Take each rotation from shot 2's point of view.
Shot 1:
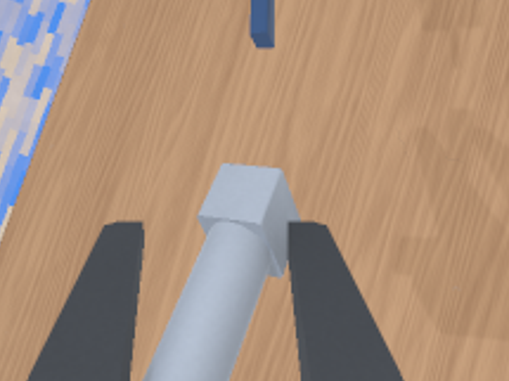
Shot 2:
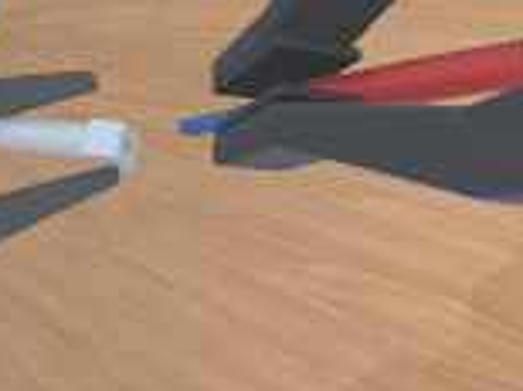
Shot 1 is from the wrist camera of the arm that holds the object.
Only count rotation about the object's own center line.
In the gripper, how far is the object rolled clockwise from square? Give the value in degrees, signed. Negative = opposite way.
19
